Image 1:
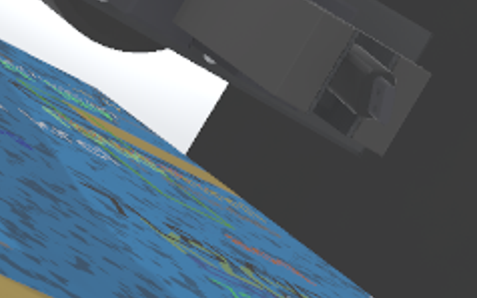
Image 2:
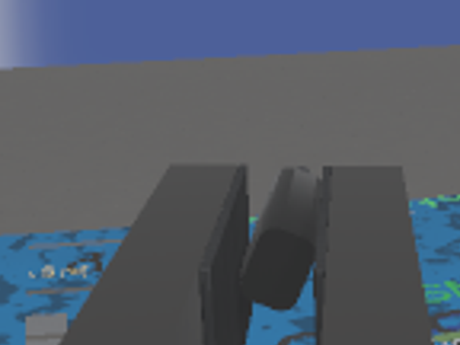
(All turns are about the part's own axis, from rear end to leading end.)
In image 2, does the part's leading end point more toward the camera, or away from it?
Away
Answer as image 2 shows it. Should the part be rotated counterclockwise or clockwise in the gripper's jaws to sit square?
Counterclockwise
